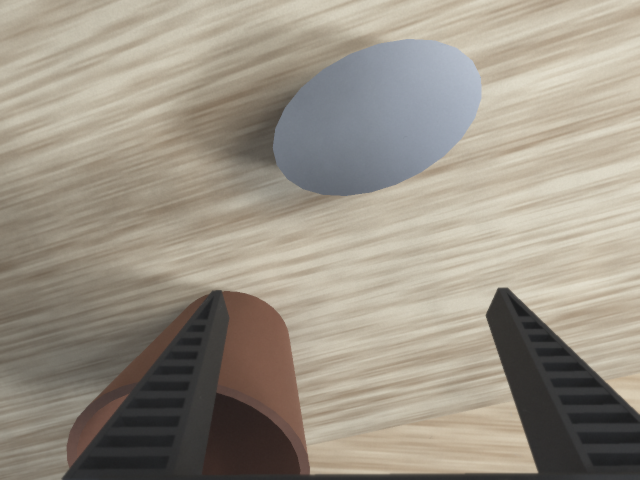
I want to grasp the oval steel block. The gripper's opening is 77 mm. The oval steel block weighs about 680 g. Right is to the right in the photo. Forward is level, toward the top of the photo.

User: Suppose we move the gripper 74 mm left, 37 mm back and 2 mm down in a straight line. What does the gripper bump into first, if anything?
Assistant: The cup
